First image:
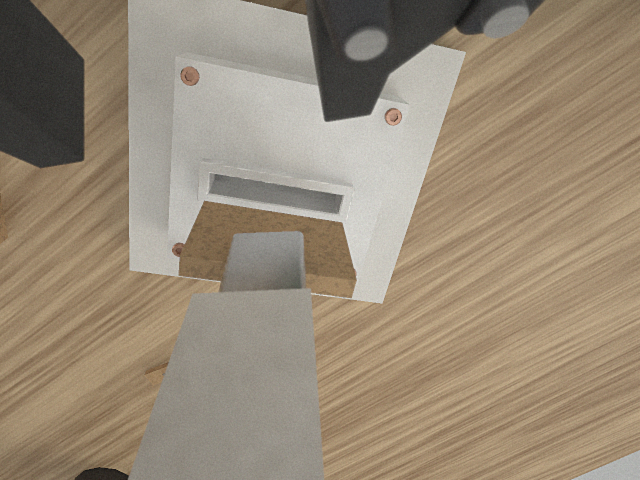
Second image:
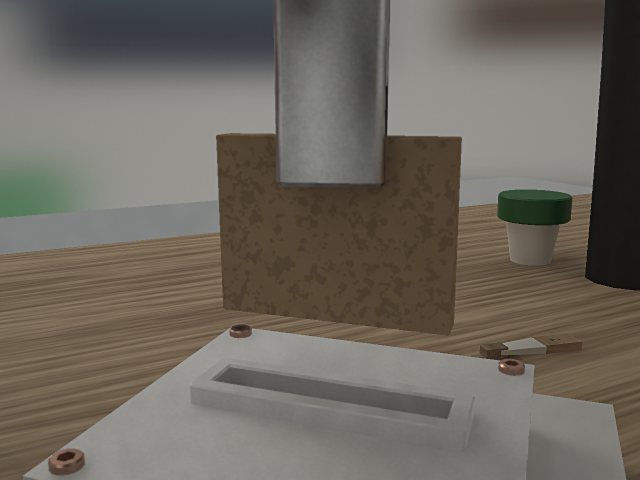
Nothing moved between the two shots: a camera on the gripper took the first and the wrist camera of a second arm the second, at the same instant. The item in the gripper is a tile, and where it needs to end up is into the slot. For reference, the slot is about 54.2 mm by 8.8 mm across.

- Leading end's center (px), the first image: x=273, y=219
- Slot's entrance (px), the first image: x=276, y=194
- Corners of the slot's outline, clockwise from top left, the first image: x=209, y=173, x=342, y=195, x=338, y=214, x=208, y=193
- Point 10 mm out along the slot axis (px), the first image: x=275, y=204
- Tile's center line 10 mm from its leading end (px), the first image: x=272, y=231
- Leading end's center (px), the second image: x=334, y=316
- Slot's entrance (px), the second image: x=329, y=389
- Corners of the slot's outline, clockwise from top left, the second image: x=212, y=379, x=230, y=365, x=453, y=399, x=447, y=417
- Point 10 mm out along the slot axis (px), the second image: x=328, y=347
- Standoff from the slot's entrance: 16 mm
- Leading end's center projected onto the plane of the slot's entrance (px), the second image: x=334, y=382
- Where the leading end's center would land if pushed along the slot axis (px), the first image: x=275, y=203
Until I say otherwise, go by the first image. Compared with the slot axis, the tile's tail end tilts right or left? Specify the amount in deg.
0.1° right
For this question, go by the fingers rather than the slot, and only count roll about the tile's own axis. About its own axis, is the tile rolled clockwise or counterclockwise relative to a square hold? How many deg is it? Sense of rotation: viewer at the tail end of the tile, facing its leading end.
12.3° clockwise
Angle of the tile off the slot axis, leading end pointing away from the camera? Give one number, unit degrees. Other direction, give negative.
0.0
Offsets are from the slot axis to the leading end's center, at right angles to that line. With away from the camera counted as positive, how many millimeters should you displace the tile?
-4 mm
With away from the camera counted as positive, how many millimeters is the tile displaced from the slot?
4 mm
